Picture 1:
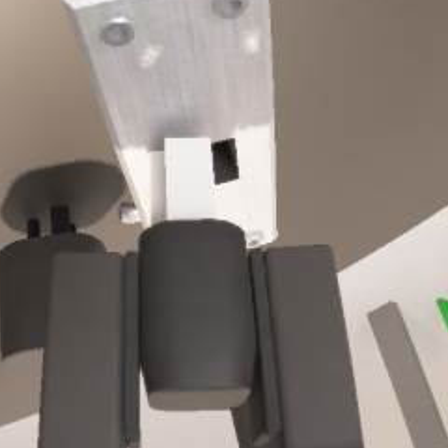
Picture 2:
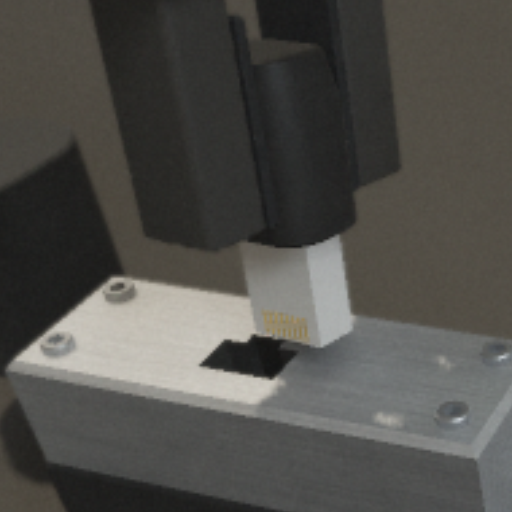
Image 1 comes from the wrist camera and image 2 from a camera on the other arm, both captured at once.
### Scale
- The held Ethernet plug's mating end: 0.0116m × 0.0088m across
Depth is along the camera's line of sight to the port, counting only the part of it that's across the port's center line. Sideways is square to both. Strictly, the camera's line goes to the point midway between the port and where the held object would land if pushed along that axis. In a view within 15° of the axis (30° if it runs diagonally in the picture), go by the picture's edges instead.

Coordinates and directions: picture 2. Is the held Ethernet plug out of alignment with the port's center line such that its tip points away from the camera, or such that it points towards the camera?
Towards
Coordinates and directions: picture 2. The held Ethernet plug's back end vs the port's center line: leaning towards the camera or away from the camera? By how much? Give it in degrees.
8 degrees away
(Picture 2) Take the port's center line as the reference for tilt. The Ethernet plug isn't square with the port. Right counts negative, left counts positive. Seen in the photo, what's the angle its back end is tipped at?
-5°
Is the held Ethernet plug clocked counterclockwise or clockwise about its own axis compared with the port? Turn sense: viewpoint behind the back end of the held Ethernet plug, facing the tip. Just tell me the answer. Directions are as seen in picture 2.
Clockwise
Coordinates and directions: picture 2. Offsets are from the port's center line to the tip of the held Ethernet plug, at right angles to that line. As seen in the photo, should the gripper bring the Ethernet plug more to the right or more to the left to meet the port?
It should bring it more to the left.
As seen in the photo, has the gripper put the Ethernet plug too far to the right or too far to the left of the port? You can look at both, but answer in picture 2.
It has put it too far to the right.
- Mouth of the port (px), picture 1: (217, 164)
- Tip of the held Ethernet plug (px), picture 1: (185, 159)
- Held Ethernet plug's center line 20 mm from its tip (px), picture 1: (192, 279)
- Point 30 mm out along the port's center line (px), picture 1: (266, 331)
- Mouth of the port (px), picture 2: (248, 359)
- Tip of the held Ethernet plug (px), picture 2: (304, 332)
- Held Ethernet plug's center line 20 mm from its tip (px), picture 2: (280, 188)
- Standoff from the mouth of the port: 2.4 mm
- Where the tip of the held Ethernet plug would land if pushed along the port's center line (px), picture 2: (308, 346)
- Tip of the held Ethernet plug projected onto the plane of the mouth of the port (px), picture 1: (182, 147)
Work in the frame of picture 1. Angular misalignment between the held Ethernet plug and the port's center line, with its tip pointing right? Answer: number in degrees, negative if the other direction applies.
9
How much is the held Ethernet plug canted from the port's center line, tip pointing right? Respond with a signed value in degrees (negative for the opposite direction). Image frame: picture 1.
9
